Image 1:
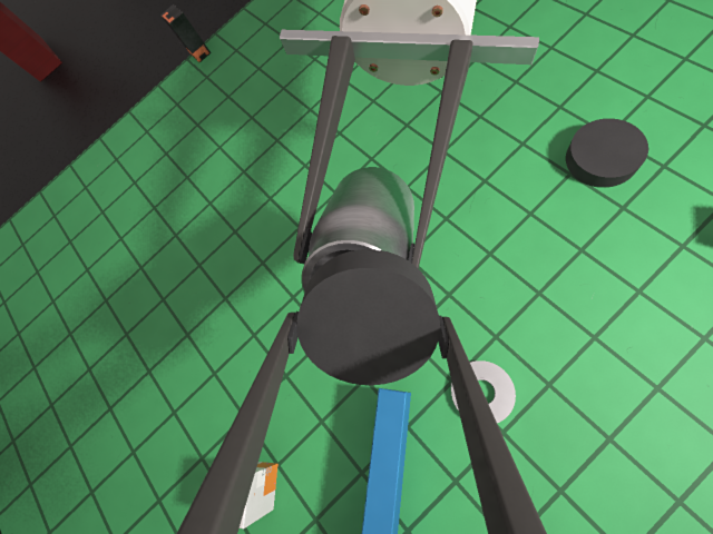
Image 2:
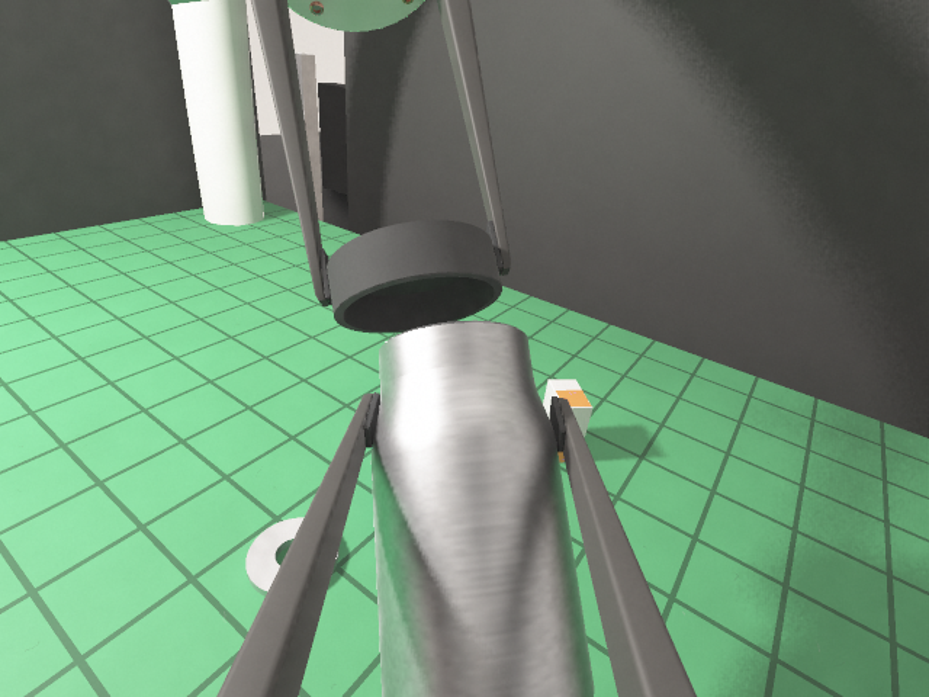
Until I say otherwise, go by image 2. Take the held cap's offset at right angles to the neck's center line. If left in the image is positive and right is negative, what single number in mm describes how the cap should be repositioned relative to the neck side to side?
-8.2 mm
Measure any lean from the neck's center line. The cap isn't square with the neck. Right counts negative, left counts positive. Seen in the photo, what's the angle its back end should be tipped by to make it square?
-6°
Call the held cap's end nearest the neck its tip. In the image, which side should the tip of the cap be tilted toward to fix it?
Left
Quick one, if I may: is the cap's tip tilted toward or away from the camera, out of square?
Away
